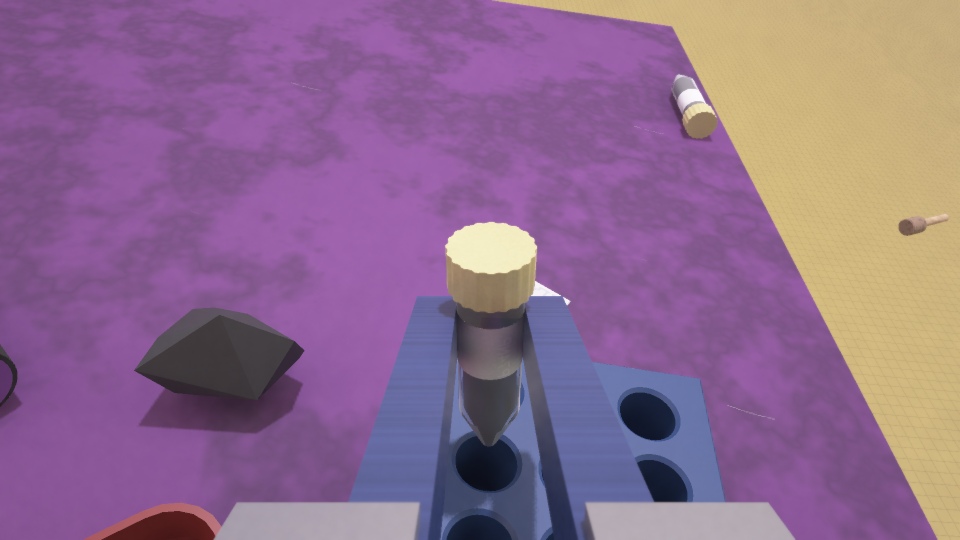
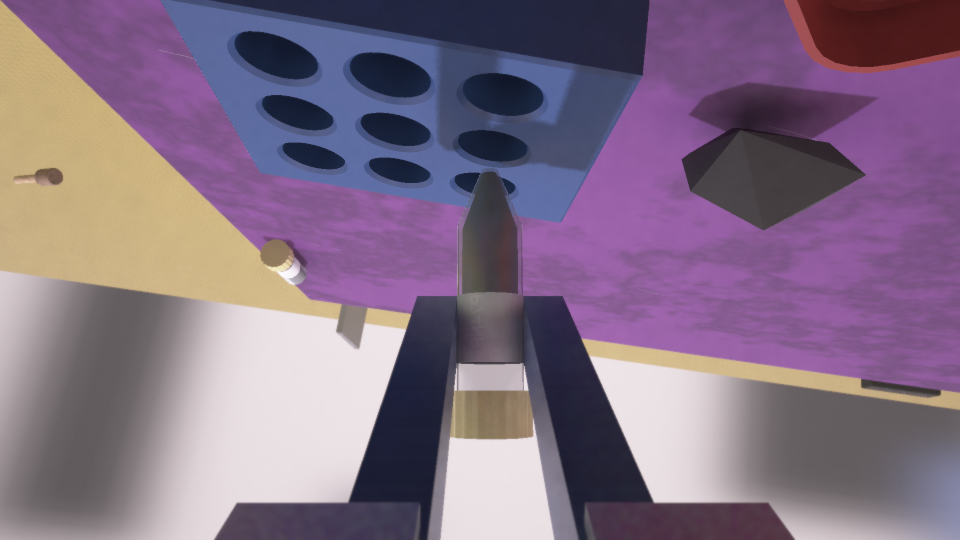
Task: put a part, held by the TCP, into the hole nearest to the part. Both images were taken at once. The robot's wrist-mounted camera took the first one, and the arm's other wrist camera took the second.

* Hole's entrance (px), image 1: (487, 460)
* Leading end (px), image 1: (488, 440)
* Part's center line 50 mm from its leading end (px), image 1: (490, 297)
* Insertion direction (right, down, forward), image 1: [-0.15, 0.72, 0.67]
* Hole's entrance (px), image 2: (491, 150)
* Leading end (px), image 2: (489, 170)
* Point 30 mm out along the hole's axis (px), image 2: (473, 266)
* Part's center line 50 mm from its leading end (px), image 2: (490, 375)
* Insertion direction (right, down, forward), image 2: [0.15, -0.95, 0.28]
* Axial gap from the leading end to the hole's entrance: 3.8 mm
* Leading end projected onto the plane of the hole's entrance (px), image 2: (491, 156)
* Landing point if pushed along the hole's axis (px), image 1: (486, 448)
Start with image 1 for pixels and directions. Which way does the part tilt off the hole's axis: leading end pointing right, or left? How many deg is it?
Right, 9.8°
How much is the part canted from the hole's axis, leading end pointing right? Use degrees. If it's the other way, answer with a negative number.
9.8
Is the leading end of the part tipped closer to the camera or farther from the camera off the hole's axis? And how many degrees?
Closer, 4.3°
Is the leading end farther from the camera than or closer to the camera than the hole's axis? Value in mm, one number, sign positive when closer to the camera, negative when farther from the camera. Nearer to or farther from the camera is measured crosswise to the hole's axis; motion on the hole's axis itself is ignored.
-3.5
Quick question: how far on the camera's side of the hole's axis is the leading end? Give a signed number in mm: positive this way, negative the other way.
-3.5
